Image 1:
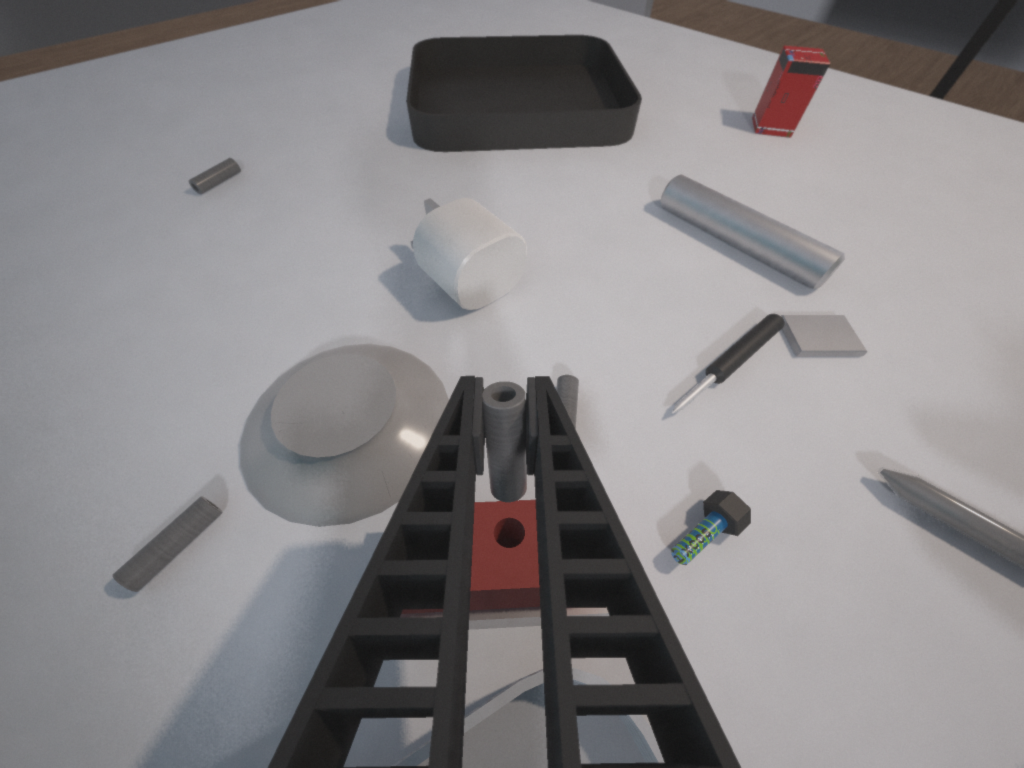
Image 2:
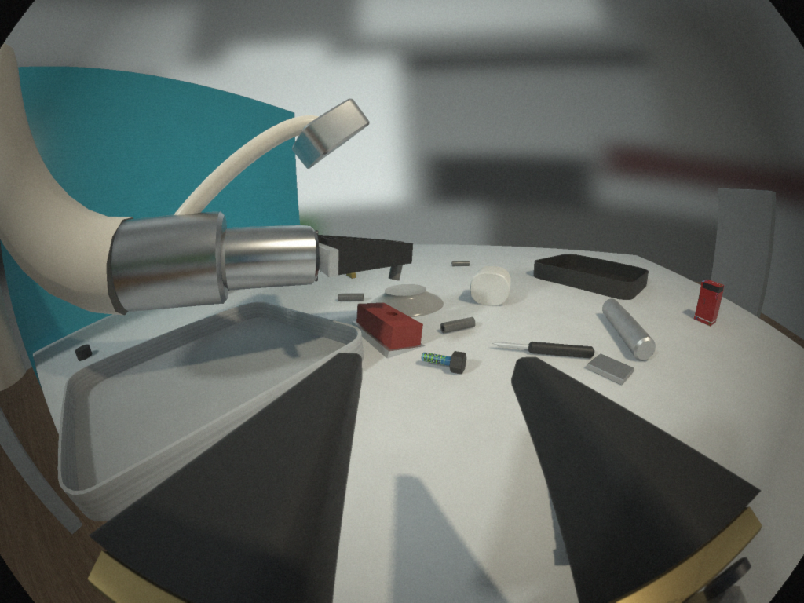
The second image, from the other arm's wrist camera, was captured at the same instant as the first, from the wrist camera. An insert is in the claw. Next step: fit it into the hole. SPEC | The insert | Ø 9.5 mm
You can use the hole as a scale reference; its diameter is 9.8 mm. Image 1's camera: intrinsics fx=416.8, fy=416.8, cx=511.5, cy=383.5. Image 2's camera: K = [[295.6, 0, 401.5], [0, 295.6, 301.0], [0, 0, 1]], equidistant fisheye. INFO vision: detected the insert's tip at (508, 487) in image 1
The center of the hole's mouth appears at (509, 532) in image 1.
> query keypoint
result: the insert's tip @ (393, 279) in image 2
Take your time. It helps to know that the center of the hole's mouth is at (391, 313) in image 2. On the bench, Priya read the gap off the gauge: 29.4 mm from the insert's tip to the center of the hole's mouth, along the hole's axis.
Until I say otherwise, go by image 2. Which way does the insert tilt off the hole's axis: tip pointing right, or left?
Left
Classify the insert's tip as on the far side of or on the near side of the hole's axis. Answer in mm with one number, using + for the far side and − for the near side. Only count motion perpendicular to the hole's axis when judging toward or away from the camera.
0
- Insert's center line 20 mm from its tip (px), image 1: (505, 430)
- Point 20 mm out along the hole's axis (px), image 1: (509, 500)
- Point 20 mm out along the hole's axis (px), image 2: (394, 290)
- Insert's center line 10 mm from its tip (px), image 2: (396, 267)
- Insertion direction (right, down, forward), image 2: [-0.10, 0.97, 0.23]
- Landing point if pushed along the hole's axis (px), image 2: (390, 313)
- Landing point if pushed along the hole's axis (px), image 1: (508, 536)
